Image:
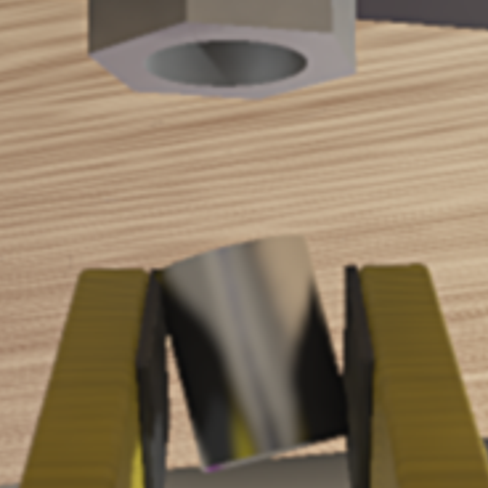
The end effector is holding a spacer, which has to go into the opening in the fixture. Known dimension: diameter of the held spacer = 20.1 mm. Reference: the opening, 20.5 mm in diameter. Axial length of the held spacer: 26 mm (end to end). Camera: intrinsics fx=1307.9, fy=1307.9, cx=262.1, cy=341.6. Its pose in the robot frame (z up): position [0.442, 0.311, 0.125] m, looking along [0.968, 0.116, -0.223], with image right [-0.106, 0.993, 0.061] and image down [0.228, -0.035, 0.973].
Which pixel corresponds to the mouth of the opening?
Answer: x=226, y=64

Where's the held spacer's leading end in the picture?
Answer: x=229, y=257

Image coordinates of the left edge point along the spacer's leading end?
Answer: x=152, y=276

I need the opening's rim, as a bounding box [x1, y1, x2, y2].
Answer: [144, 39, 307, 86]

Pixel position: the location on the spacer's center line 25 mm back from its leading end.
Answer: x=278, y=448

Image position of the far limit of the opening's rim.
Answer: x=226, y=87

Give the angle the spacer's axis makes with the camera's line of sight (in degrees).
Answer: 82°

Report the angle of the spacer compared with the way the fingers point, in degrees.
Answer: 60°

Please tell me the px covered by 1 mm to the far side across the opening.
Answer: 2.3

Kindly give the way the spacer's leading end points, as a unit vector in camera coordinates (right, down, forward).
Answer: [-0.25, -0.97, 0.07]

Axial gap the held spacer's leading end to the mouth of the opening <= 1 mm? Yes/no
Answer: No

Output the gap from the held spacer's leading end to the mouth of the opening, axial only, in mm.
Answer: 23.6 mm

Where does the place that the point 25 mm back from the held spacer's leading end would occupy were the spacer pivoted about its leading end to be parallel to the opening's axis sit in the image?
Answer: x=232, y=454

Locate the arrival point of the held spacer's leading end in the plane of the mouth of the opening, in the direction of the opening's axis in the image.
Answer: x=226, y=74

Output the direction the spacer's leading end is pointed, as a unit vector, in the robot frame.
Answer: [-0.13, -0.21, -0.97]

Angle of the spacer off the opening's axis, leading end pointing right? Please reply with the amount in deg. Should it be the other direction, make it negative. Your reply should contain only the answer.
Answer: -14

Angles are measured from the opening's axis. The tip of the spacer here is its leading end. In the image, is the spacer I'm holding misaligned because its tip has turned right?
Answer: No

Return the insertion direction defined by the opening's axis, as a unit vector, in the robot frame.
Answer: [-0.15, 0.03, -0.99]

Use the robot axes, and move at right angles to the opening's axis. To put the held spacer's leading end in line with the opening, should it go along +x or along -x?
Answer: -x

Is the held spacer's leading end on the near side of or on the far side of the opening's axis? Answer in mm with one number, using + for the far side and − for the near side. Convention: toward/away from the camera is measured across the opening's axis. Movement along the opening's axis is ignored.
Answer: +4.3

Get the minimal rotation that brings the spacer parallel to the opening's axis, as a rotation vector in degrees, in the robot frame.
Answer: [13, 1, -2]

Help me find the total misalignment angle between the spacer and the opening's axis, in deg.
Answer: 14°
